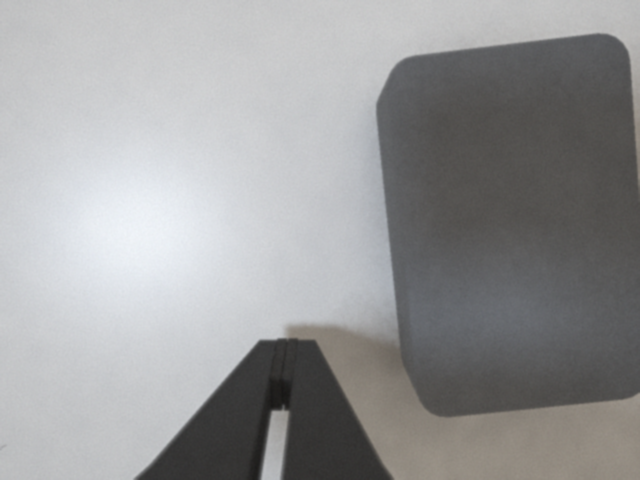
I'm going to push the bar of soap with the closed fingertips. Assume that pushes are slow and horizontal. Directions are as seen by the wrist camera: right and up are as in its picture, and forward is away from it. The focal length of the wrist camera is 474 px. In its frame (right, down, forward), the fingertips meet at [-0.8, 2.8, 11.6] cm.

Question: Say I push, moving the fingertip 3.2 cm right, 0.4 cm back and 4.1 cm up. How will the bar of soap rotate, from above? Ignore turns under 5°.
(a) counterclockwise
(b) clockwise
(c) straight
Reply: b

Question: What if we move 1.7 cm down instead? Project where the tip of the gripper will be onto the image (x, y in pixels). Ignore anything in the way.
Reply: [288, 422]

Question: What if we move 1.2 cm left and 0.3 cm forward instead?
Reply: [240, 349]
